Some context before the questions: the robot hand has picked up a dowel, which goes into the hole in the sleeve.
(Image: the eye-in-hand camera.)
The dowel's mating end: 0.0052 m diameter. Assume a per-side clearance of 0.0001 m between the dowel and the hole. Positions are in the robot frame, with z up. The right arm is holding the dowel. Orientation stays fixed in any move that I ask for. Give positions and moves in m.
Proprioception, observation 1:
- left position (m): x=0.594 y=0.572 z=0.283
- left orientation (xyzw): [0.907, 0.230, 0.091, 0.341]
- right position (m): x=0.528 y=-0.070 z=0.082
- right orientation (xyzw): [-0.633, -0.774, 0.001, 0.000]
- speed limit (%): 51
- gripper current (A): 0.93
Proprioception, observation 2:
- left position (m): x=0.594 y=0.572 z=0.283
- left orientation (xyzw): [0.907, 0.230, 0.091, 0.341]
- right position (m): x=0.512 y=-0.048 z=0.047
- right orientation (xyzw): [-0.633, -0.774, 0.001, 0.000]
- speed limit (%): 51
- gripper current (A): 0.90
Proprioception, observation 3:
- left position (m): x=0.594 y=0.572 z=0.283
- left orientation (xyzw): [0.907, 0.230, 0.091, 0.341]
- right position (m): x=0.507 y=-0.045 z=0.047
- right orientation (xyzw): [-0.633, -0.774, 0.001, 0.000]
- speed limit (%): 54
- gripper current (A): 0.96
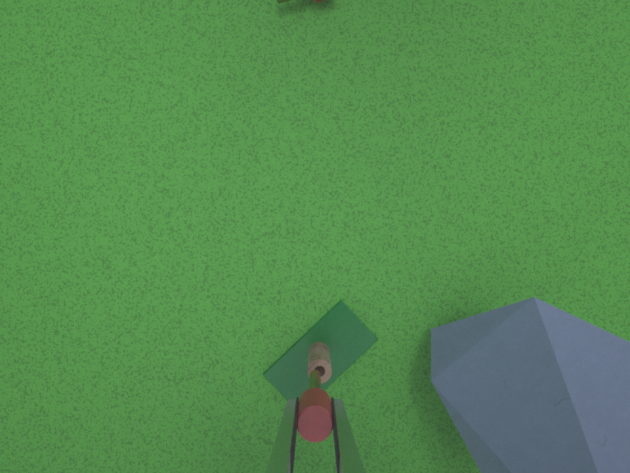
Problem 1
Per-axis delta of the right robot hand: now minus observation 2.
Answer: x=-0.005 y=0.003 z=0.000

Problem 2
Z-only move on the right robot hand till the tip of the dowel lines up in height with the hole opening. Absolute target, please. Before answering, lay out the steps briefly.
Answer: Now at x=0.507 y=-0.045 z=0.047
Move by x=0.000 y=0.000 z=-0.002
x: 0.507 + 0.000 = 0.507
y: -0.045 + 0.000 = -0.045
z: 0.047 - 0.002 = 0.045
=> x=0.507 y=-0.045 z=0.045

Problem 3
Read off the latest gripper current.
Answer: 0.96 A
